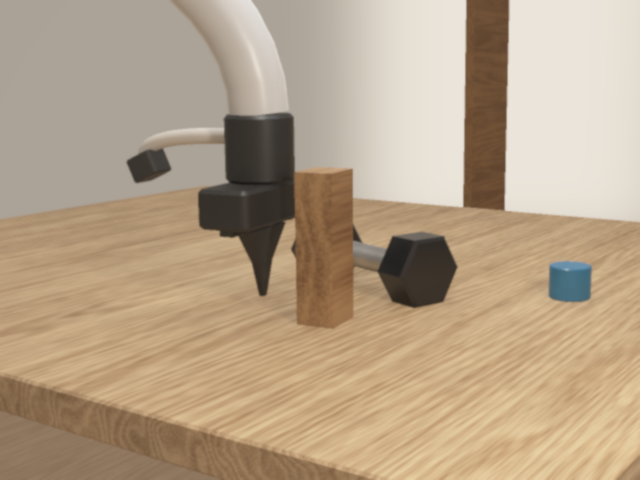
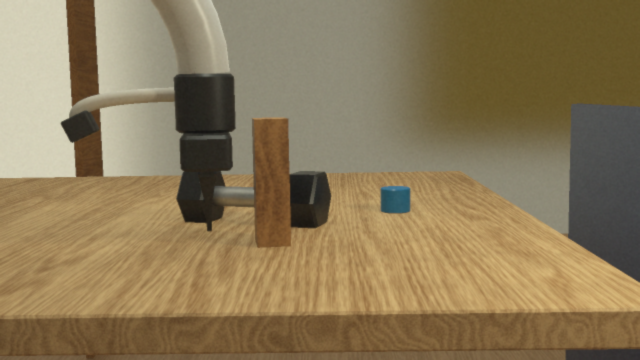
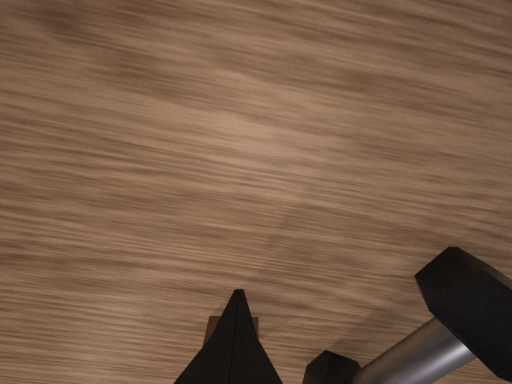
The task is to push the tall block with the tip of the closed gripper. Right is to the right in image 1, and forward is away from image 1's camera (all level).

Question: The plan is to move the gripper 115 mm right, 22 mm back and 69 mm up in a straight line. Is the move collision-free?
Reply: No.
